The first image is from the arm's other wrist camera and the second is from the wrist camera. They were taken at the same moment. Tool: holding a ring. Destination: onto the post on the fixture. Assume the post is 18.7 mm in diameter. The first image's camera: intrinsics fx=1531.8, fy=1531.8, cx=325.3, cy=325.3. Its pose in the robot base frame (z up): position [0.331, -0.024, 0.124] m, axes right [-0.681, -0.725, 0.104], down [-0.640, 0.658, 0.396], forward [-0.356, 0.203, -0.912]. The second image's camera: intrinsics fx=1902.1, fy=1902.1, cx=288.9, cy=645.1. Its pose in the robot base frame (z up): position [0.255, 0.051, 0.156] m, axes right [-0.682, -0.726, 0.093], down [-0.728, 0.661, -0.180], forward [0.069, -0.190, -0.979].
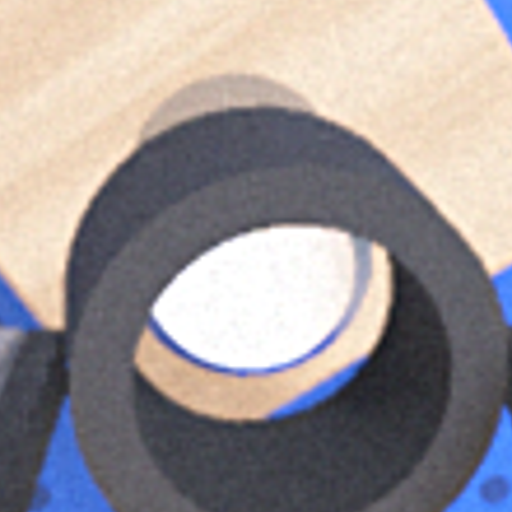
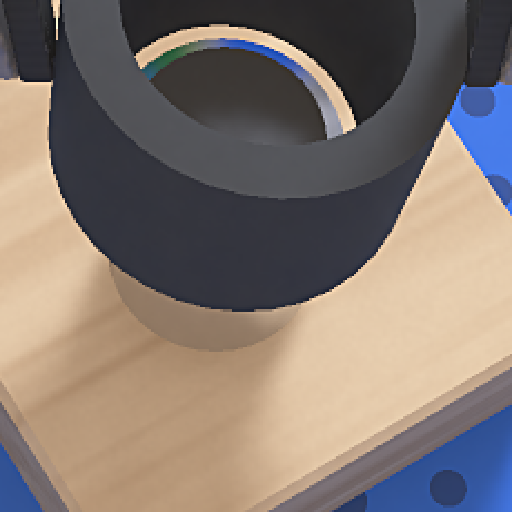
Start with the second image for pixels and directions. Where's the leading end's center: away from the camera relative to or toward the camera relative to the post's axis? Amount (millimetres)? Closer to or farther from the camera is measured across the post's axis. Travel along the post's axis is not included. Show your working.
The second image: leading end at [231, 144], post at [228, 139]
The first image: leading end at [254, 292], post at [251, 271]
Let g be the gap along the axis, d the offset away from the second image's camera, and s the offset to the right in the second image
s ≈ 0.3 mm
In the second image it looks -0.3 mm out along the axis: 0.43 g + 0.9 d = -0.3
In the first image it looks 1.6 mm out along the axis: 0.37 g - 0.9 d + 0.24 s = 1.6
Solving: g = 1.5 mm, d = -1.1 mm
Answer: Toward, 1.1 mm
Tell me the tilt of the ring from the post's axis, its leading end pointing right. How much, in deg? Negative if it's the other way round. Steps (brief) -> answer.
Leading end at [231, 144]
10 mm back along its center line: [250, 75]
If it were straight, that would be at [240, 82]
The difference has a component of 9.6 px right
At about 13.98 px/mm, that's 9.6 / 13.98 = 0.7 mm
Its back end leans asin(0.7 / 10) = 4° that way, so its leading end points left
Answer: -4
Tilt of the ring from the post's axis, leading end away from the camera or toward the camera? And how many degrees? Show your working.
If it were straight, the ring would be seen about 25° from end-on
It's seen about 30° from end-on
Its back end leans 30 - 25 = 5° away from the camera, so its leading end points toward the camera
Answer: Toward, 5°
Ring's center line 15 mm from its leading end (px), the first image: [286, 364]
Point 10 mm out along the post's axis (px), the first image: [260, 324]
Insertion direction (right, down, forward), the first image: [-0.10, -0.40, 0.91]
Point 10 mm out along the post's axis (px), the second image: [237, 78]
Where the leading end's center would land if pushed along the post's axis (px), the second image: [229, 152]
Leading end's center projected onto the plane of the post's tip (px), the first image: [253, 285]
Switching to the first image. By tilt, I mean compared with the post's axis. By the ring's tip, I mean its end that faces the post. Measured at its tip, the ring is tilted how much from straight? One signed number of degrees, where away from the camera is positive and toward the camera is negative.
+3°
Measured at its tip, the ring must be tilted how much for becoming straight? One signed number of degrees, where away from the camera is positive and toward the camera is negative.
-3°
